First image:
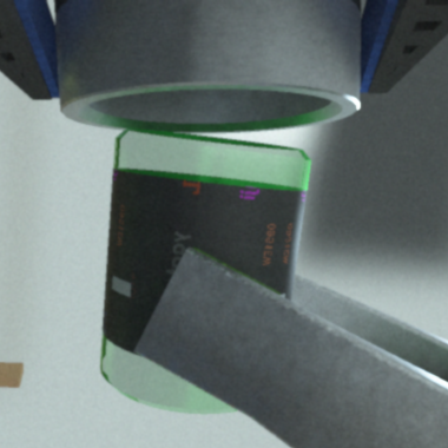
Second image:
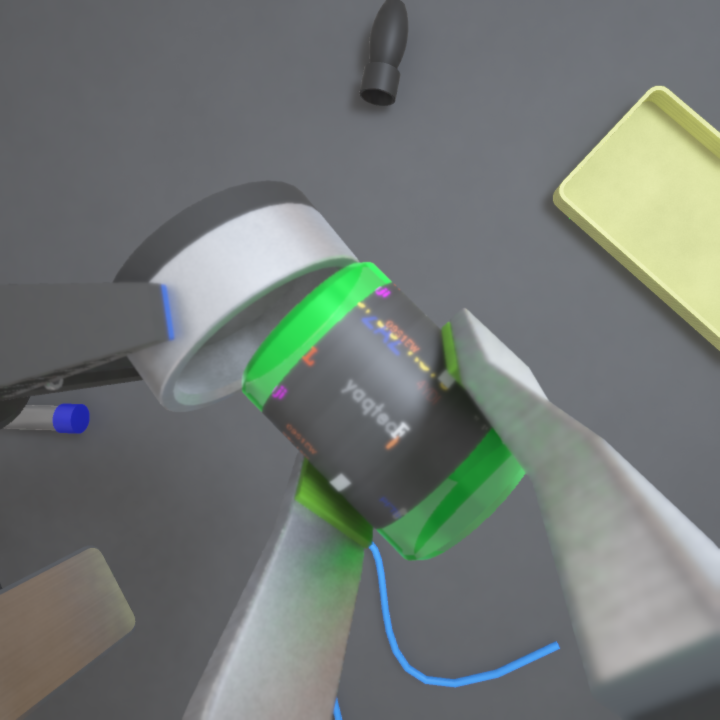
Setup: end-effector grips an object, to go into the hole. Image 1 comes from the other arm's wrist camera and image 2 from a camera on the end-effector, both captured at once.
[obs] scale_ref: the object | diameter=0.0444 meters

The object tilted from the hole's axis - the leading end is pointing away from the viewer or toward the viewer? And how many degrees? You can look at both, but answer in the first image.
4.6 degrees toward
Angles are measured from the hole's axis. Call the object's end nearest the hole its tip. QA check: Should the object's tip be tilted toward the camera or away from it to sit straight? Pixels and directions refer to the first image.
The tip should be tilted 4.6° away from the camera.
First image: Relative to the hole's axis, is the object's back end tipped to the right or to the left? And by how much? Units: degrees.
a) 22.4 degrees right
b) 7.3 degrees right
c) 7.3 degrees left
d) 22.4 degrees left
c
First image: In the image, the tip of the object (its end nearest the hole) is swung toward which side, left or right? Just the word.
right
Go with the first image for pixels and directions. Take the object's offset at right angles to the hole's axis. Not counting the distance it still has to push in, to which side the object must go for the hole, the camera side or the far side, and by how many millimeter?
To the camera side, 10.4 mm.
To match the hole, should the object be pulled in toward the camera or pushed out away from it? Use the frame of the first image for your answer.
Pulled in
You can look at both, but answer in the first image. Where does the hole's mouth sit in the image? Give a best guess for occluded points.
[210, 115]
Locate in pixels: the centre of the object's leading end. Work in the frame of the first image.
[214, 140]
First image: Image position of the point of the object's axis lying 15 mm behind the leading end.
[207, 206]
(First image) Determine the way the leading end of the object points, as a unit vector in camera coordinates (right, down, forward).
[0.11, -0.97, -0.21]
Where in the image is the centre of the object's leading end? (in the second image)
[304, 324]
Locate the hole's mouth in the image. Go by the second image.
[269, 339]
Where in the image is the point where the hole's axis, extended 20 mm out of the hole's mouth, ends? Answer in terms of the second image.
[316, 401]
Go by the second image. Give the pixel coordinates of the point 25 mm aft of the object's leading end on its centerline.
[376, 396]
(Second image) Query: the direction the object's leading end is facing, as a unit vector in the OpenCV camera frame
[-0.71, -0.70, 0.07]
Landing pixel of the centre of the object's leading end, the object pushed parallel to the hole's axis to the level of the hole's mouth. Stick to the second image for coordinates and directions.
[295, 312]
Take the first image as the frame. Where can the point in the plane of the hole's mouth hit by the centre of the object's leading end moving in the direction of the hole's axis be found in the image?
[214, 123]
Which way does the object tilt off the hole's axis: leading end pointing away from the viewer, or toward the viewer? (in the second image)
toward
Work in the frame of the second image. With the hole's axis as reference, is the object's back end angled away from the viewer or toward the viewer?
away
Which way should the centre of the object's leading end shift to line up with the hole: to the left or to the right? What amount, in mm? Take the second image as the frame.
9.3 mm left
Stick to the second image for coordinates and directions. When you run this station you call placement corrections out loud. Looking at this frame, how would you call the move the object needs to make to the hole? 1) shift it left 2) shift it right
1
